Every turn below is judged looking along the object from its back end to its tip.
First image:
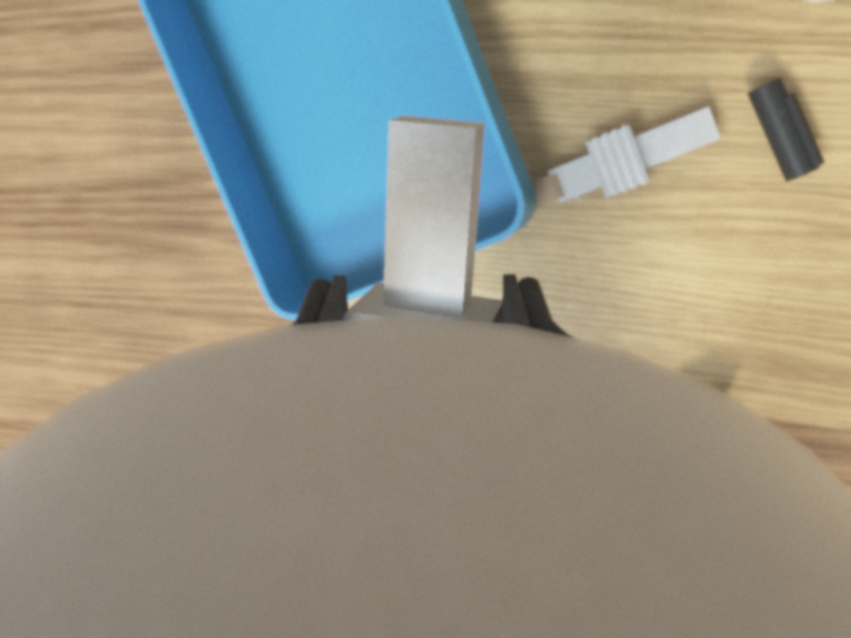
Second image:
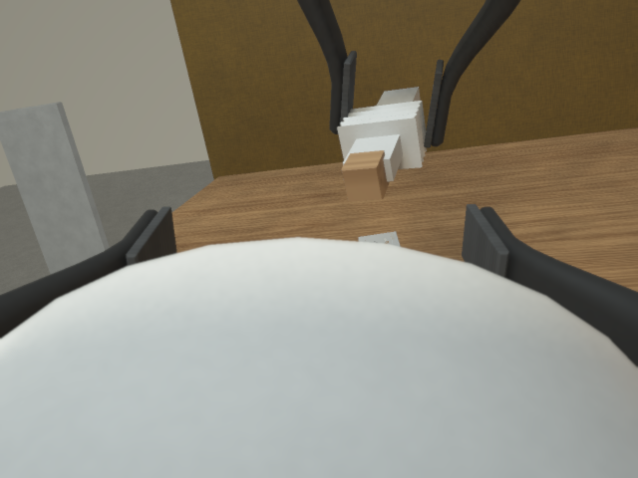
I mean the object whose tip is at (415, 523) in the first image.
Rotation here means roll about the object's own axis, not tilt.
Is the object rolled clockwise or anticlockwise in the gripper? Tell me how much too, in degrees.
clockwise, 15°
